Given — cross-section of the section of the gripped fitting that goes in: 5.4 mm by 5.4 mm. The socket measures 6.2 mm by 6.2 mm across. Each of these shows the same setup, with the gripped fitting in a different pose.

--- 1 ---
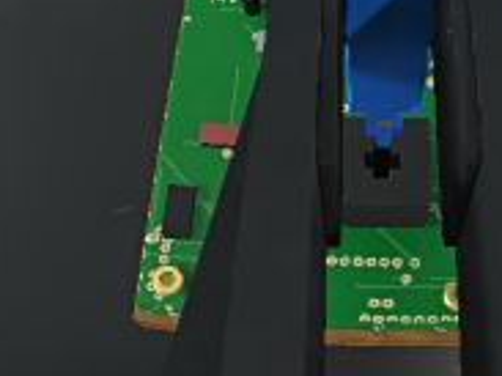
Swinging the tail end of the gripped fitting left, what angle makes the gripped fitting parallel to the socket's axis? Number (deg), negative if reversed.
0
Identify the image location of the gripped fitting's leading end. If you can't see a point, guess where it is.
[383, 130]
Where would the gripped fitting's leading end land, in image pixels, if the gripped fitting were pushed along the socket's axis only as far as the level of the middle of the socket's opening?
[382, 150]

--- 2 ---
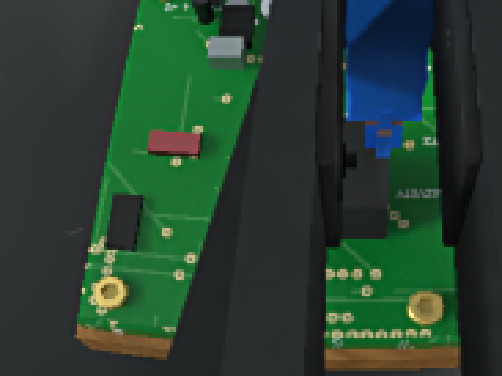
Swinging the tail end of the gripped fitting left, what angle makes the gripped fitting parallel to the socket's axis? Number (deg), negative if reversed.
0
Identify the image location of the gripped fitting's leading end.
[382, 142]
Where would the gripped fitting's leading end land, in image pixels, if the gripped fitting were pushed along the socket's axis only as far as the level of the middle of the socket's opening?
[382, 145]

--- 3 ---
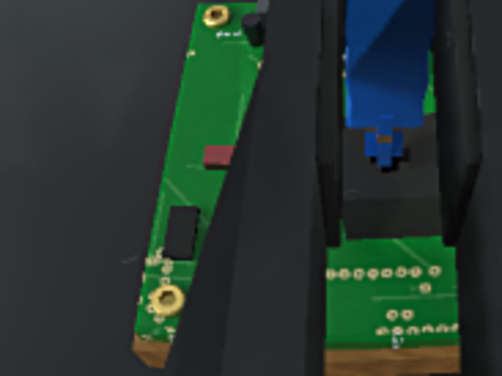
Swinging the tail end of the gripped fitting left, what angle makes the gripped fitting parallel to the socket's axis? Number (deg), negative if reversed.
3
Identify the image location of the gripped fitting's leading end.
[383, 151]
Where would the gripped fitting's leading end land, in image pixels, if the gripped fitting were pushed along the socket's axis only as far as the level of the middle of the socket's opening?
[384, 160]

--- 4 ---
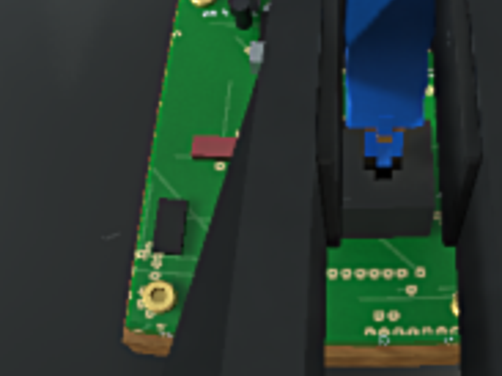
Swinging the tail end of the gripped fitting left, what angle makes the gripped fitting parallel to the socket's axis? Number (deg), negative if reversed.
0
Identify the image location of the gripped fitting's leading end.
[383, 151]
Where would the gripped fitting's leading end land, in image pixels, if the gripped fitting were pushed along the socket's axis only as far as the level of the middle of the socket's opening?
[382, 162]

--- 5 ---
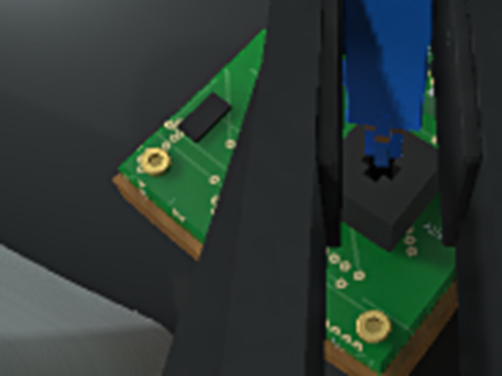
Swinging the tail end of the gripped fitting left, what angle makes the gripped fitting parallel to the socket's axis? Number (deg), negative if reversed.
0
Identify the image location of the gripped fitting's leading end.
[383, 151]
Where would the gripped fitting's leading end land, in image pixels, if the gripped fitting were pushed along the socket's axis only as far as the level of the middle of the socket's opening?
[382, 175]

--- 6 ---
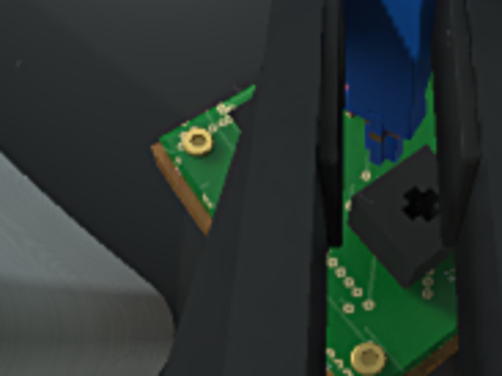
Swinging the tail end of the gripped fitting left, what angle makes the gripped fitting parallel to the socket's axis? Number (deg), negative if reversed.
-5
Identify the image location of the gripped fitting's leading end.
[383, 151]
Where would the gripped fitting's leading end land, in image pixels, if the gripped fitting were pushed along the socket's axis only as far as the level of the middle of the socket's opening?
[377, 174]
